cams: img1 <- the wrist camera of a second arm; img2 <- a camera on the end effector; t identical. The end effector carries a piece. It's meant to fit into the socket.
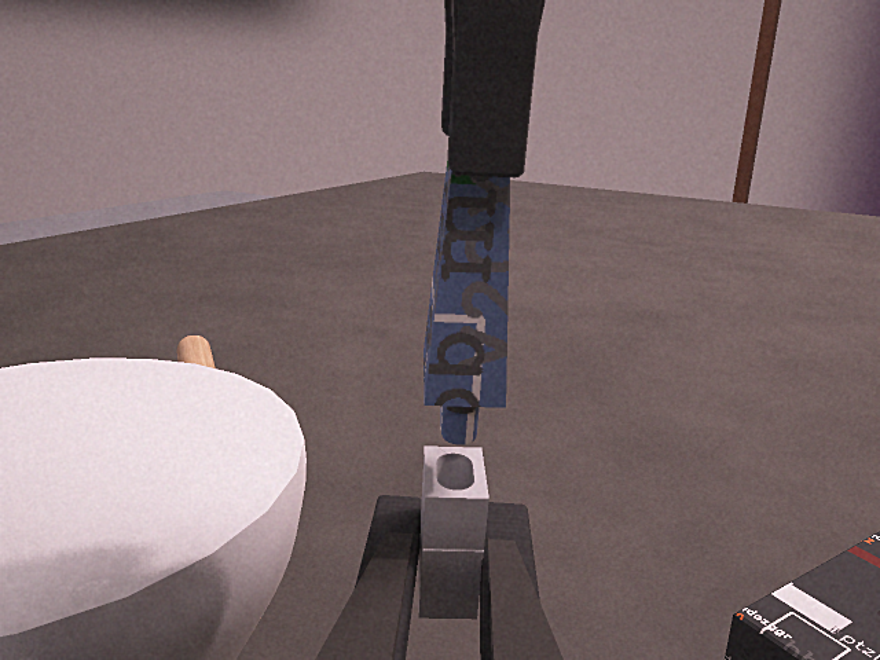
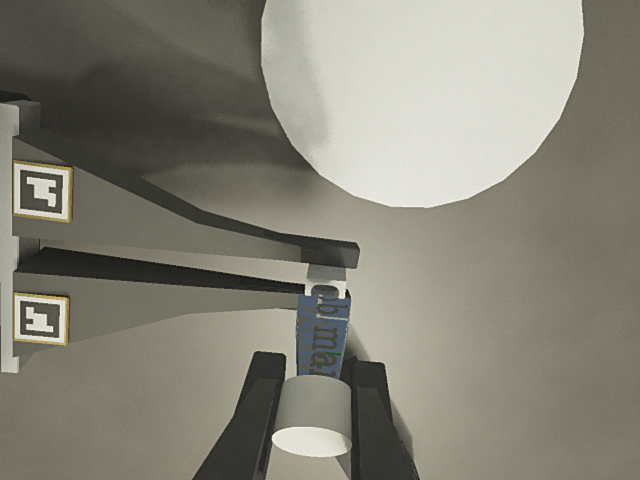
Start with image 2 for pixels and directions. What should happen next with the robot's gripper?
It's lined up and straight, so slide it straight in.

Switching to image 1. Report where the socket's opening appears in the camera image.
(455, 471)

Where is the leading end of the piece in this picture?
(458, 428)

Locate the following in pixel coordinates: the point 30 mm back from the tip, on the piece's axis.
(472, 235)

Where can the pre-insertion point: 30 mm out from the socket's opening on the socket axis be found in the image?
(468, 288)

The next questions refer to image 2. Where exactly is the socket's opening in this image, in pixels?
(325, 292)

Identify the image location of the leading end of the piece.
(324, 302)

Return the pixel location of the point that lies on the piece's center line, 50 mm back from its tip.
(316, 392)

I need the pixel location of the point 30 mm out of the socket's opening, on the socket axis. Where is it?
(321, 335)

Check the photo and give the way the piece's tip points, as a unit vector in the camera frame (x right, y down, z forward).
[0.04, -0.29, 0.96]

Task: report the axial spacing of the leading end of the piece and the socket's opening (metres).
0.008 m

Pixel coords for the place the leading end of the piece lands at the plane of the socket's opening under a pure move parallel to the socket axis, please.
(325, 292)

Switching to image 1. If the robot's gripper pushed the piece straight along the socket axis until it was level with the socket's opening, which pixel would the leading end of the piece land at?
(455, 471)
